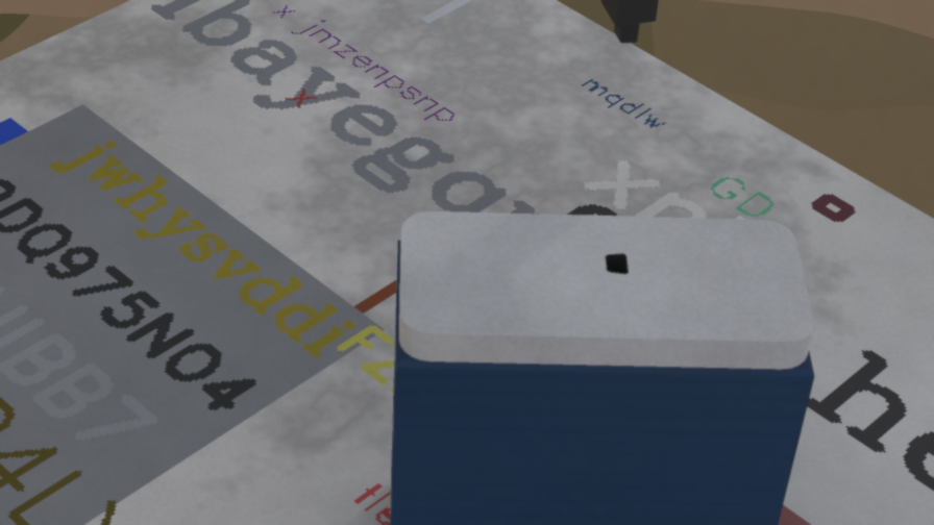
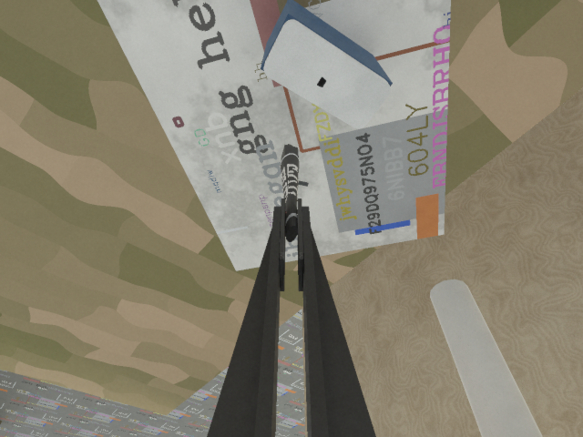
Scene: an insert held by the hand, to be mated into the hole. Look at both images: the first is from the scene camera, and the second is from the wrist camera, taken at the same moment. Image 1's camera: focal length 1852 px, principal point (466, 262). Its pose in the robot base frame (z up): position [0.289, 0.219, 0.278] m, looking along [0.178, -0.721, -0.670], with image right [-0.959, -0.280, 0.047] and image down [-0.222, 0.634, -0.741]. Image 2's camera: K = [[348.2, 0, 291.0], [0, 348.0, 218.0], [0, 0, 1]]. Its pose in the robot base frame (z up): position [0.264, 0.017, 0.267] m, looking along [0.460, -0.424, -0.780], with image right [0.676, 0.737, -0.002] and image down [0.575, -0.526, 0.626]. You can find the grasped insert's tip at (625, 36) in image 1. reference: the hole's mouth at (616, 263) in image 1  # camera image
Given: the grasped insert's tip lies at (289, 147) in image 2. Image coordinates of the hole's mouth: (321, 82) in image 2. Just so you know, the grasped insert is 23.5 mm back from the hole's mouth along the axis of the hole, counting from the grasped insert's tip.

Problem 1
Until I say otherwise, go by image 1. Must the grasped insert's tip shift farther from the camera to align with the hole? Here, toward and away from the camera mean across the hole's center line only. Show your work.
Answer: Image 1: tip at (625, 36), hole at (616, 263)
Image 2: tip at (289, 147), hole at (321, 82)
Let g be the gap along the axis, d the offset away from image 1's camera, and s the offset to the right in image 1
s ≈ -3.6 mm
In image 1 it looks 39.1 mm out along the axis: 0.75 g + 0.66 d + 0.01 s = 39.1
In image 2 it looks -24.2 mm across the axis (right is positive): -0.81 d - 0.58 s = -24.2
Solving: g = 23.6 mm, d = 32.5 mm
Answer: no
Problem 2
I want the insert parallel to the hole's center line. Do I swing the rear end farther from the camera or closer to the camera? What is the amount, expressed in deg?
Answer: farther, 1°
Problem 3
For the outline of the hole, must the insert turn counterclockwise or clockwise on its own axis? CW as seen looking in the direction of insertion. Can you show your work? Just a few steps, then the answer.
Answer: Across its tip, its midline runs from (616, 37) to (633, 34)
Matched to the hole, that would run from (616, 35) to (634, 36)
So it's rolled about 16° counterclockwise
Answer: clockwise
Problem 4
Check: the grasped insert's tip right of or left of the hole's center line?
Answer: left
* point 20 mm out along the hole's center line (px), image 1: (629, 171)
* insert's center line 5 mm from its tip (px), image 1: (627, 12)
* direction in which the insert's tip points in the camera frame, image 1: [-0.04, 0.73, 0.69]
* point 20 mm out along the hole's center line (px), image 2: (324, 95)
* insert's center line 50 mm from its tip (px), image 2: (290, 200)
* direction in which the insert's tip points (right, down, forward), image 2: [-0.02, -0.61, 0.79]
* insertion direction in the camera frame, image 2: [0.00, -0.63, 0.78]
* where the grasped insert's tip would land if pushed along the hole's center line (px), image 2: (289, 129)
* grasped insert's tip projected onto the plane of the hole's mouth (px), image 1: (611, 143)
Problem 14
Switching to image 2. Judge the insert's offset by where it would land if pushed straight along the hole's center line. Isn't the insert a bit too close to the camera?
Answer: No
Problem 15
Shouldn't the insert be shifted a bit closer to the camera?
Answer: Yes
